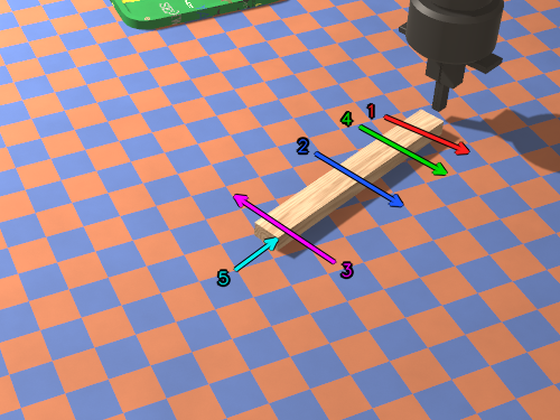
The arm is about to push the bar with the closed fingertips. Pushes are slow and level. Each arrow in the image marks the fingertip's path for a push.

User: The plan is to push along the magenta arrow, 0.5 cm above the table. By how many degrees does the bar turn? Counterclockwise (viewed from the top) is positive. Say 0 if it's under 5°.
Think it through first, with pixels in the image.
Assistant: The push goes from [333, 261] to [236, 196].
In the image, it goes mostly left.
The center of mass is at [353, 175].
The push's line passes below the center of mass.
Pushing left, below the center of mass, turns it clockwise.
Answer: -28
